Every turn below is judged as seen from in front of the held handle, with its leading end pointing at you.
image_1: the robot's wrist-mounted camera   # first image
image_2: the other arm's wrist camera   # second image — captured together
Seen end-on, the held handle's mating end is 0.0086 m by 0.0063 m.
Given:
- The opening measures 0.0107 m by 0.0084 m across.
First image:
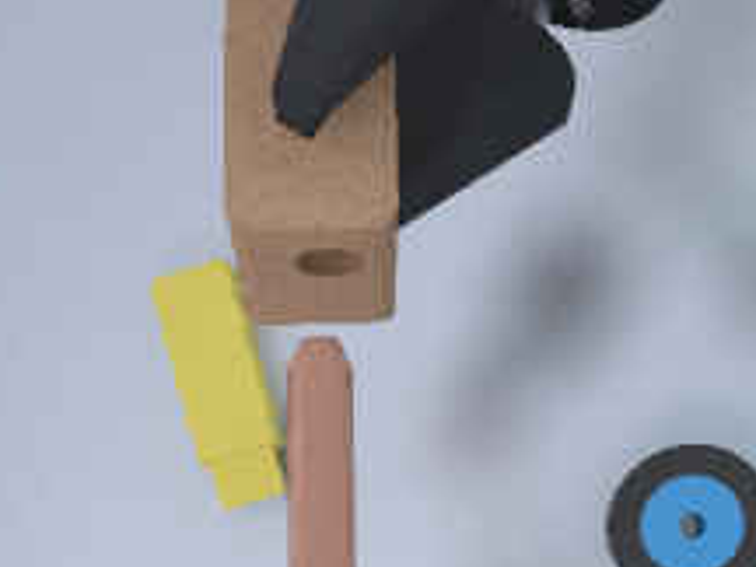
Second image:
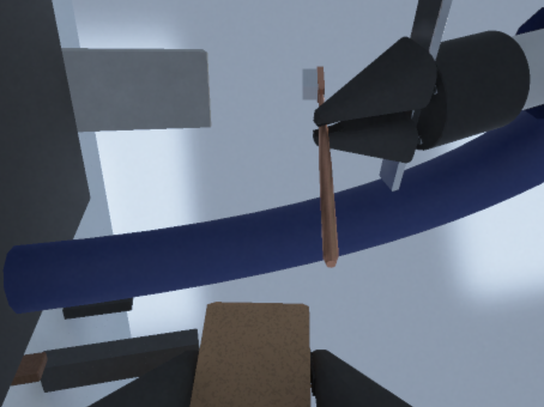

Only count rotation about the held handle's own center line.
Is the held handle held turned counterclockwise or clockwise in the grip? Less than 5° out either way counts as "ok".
ok
